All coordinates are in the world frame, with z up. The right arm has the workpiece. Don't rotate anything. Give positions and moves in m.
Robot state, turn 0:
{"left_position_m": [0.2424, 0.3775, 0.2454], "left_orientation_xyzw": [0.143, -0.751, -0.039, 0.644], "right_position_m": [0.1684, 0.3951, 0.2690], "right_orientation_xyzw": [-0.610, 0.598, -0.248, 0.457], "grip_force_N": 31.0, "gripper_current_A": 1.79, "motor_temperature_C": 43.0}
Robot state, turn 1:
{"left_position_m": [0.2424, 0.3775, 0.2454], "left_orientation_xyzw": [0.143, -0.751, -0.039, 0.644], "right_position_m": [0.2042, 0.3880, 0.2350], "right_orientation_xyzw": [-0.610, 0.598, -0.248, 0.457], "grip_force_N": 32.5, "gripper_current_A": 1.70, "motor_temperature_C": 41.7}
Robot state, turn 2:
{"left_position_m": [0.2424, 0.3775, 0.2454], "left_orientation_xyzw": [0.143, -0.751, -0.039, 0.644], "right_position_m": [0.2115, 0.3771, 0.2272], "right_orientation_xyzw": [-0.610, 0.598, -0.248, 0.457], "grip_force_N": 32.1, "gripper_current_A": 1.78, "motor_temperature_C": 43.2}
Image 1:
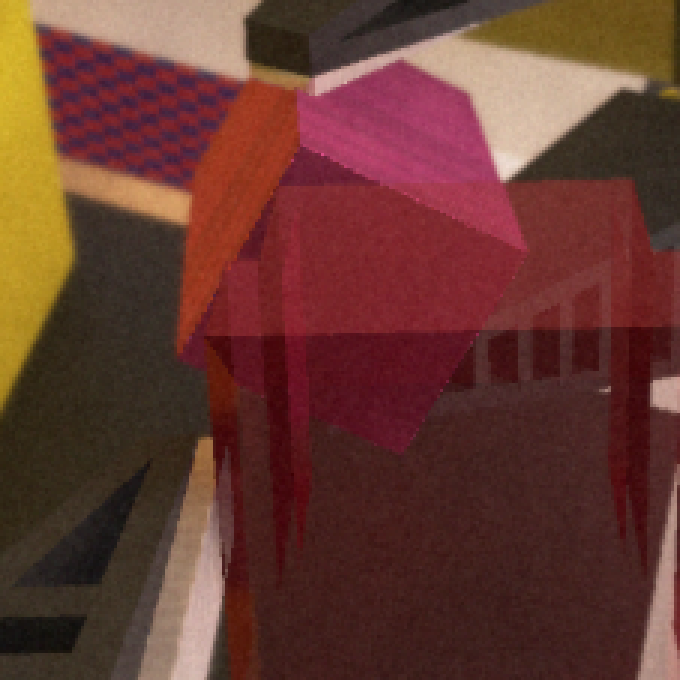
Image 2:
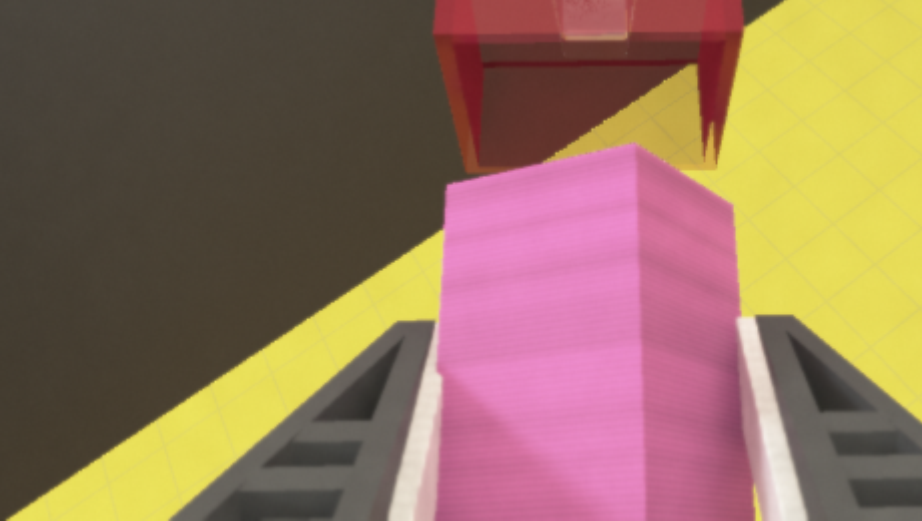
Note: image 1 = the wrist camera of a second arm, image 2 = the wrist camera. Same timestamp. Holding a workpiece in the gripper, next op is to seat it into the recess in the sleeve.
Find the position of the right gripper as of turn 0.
[0.1684, 0.3951, 0.2690]

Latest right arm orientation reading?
[-0.610, 0.598, -0.248, 0.457]
